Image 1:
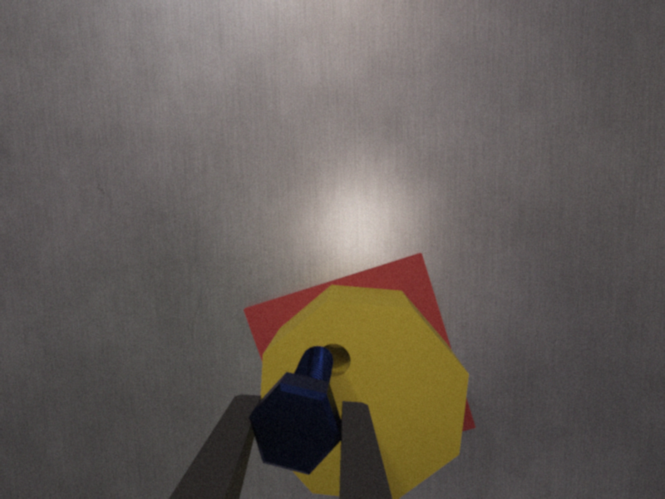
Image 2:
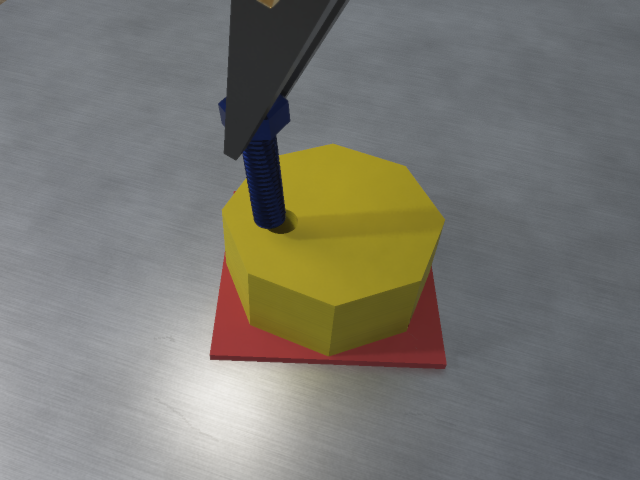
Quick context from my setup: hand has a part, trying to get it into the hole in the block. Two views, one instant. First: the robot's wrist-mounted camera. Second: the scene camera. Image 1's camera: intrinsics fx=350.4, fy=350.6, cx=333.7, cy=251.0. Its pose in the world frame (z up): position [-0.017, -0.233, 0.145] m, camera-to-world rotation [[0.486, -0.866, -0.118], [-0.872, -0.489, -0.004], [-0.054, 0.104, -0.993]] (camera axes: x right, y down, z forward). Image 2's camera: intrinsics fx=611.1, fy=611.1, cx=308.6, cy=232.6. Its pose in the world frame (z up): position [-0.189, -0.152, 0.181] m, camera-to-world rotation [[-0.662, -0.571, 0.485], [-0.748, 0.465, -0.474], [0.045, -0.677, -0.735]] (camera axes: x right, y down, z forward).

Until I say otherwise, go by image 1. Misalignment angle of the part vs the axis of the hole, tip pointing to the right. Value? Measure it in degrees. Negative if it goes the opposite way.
1
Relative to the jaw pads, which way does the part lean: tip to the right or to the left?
right
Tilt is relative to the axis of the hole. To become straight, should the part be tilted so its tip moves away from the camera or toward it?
It should be tilted so its tip moves toward the camera.
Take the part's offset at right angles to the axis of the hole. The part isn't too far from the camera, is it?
No, it isn't.
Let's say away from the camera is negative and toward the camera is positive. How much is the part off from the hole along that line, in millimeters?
+1.0 mm
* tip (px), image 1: (317, 361)
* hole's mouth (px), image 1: (333, 360)
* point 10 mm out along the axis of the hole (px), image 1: (332, 371)
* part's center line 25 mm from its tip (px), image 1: (308, 387)
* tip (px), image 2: (270, 218)
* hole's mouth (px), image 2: (280, 221)
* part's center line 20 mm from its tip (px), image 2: (263, 175)
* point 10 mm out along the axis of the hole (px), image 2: (280, 202)
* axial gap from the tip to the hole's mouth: 6.0 mm
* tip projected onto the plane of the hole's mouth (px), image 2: (270, 229)
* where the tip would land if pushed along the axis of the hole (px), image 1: (319, 354)
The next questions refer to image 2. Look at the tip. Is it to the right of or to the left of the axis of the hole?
left
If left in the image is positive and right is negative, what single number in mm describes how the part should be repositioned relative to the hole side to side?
-3.9 mm
